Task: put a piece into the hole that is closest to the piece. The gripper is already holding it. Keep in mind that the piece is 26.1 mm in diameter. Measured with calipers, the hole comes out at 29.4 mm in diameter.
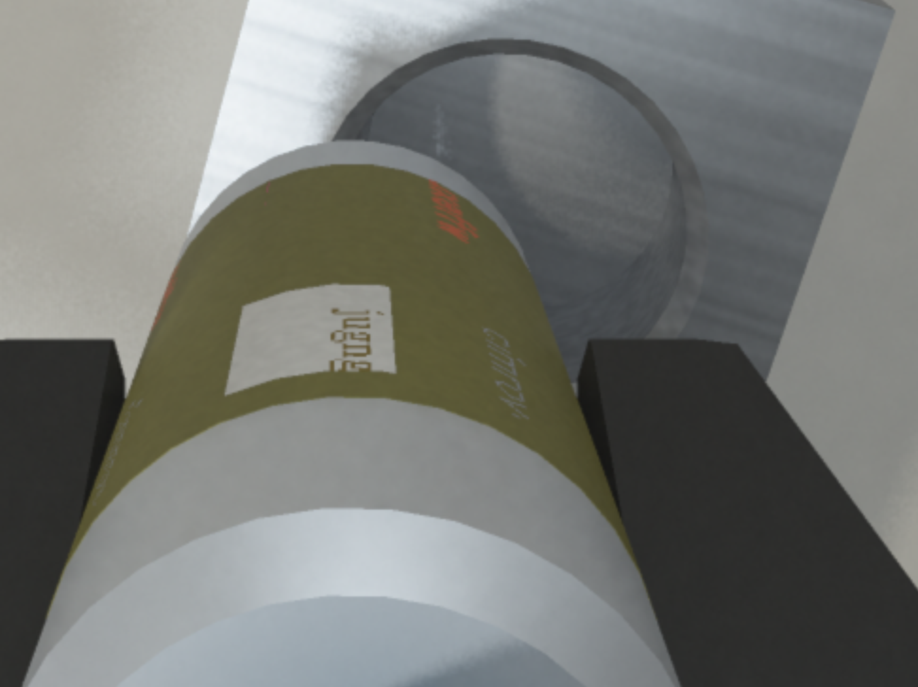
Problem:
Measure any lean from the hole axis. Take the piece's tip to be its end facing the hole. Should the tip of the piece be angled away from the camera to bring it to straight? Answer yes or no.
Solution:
no

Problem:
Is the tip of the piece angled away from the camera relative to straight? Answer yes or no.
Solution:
yes

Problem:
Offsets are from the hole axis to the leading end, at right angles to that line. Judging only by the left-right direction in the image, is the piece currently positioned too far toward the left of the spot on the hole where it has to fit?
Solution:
Yes

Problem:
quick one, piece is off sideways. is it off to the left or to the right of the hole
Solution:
to the left

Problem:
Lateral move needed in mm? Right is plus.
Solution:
9.7 mm

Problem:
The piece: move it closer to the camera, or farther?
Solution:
Closer

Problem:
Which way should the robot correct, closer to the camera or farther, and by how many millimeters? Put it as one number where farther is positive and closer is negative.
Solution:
-3.2 mm

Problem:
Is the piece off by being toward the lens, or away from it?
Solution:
Away from the lens, 3.2 mm.

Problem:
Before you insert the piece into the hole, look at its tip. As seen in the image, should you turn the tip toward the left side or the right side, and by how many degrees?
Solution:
The right side, 8 degrees
